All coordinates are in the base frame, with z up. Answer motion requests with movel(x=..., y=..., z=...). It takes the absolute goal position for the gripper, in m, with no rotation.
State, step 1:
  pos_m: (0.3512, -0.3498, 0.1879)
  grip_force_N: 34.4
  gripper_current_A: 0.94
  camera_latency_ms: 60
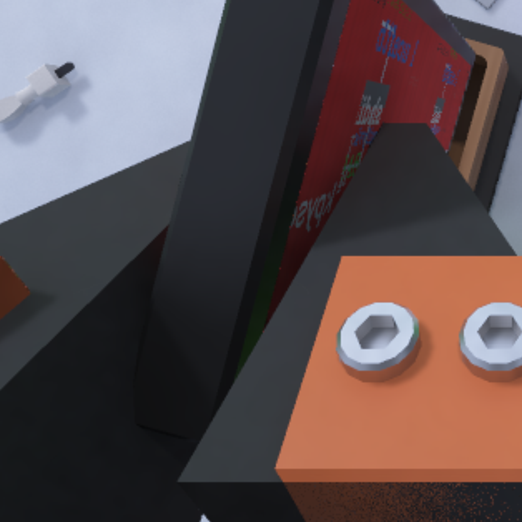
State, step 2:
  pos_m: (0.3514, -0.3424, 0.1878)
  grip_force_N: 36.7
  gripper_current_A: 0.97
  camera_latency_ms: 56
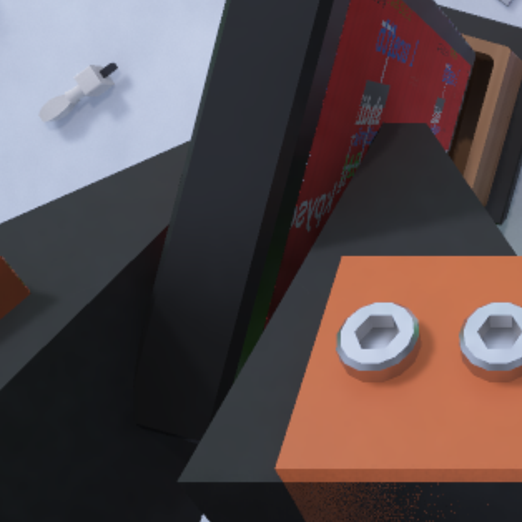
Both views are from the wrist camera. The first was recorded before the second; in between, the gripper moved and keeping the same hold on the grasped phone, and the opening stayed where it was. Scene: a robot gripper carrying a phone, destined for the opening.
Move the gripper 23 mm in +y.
movel(x=0.3514, y=-0.3194, z=0.1878)
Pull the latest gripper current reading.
0.97 A
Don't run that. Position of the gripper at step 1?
(0.3512, -0.3498, 0.1879)
